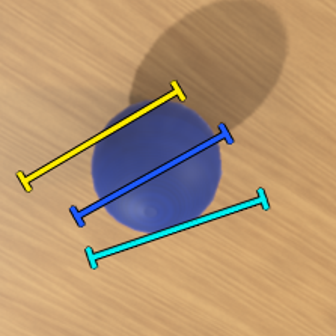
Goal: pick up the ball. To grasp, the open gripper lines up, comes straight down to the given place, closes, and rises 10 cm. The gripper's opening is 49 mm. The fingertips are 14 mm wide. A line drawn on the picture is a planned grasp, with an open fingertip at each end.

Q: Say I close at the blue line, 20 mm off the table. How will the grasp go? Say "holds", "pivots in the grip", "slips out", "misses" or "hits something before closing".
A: holds
